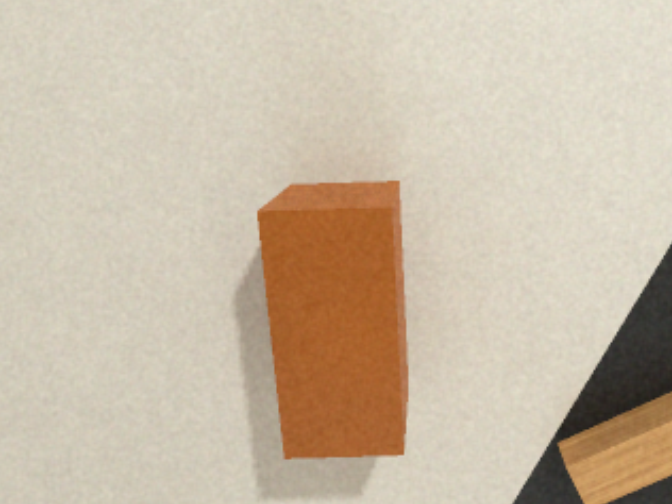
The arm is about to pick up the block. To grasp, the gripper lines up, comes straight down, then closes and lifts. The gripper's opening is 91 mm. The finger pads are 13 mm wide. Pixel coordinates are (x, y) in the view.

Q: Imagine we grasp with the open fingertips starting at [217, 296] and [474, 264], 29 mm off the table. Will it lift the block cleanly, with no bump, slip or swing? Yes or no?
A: Yes
